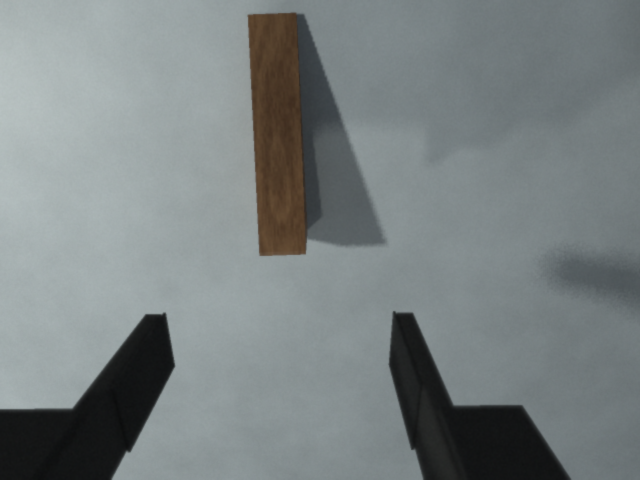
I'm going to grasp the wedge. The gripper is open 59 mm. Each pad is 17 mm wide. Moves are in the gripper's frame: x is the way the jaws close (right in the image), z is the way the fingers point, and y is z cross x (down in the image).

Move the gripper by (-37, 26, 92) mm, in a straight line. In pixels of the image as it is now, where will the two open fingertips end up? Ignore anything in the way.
(171, 275) and (285, 274)

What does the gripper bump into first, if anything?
Nothing

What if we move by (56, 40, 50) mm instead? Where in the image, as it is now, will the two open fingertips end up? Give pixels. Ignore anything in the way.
(356, 344) and (492, 343)

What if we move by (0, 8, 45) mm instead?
(216, 287) and (368, 286)

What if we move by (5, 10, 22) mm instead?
(214, 325) and (392, 324)

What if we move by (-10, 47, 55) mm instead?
(207, 352) and (338, 352)
